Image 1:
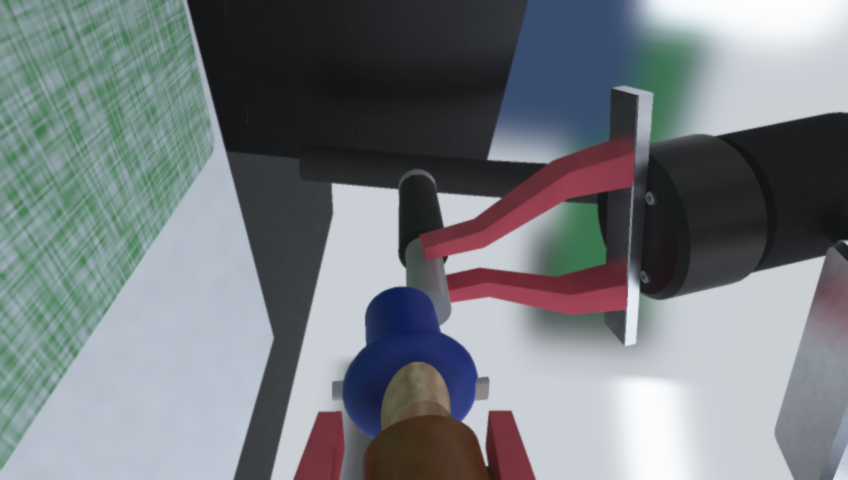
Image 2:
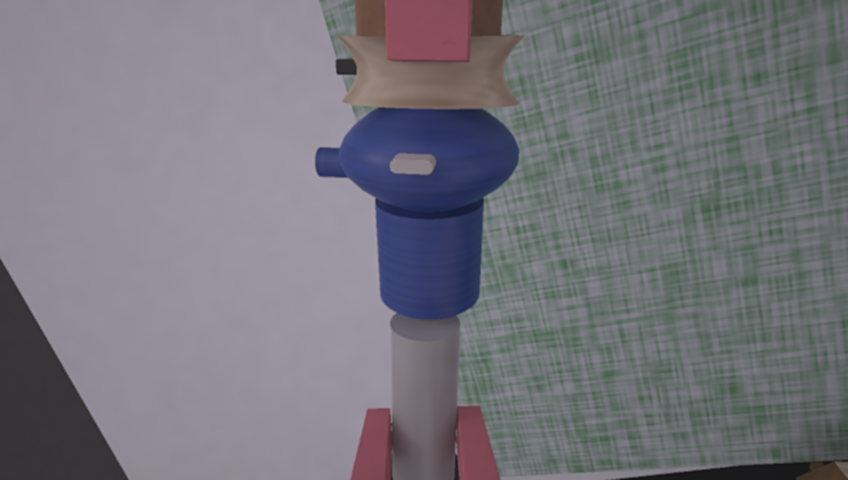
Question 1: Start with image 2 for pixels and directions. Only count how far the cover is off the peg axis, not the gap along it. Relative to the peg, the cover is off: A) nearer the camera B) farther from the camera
B

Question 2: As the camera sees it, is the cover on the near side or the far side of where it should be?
the far side

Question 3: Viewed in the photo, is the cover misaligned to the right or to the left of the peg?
Right

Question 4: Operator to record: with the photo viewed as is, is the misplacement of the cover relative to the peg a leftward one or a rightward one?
Rightward

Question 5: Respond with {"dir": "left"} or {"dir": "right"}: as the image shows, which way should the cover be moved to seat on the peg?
{"dir": "left"}

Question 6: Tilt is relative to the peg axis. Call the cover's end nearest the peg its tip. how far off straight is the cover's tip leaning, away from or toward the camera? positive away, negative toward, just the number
+5°
